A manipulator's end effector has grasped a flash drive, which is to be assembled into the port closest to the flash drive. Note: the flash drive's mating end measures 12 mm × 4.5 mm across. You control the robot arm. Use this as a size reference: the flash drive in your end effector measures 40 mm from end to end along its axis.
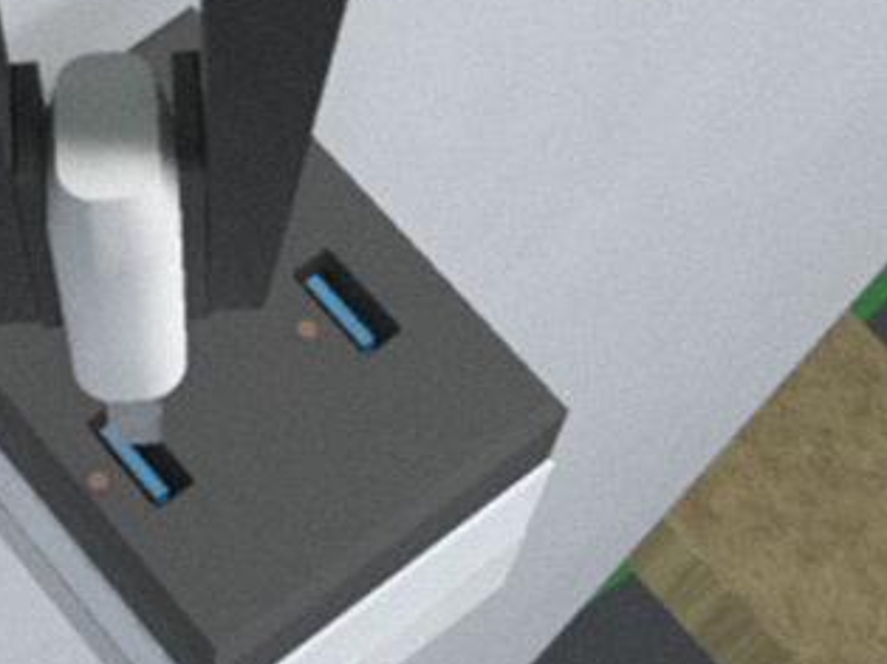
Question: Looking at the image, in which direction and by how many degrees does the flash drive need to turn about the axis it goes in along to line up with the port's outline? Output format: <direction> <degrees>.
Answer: counterclockwise 35
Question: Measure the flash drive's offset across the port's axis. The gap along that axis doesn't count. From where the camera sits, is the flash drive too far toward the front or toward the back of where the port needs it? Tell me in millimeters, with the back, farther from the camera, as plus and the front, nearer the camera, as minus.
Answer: -4.0 mm
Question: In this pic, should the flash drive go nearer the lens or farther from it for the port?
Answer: Farther
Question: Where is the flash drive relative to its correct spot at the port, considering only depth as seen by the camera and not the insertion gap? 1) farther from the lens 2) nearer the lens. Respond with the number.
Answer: 2
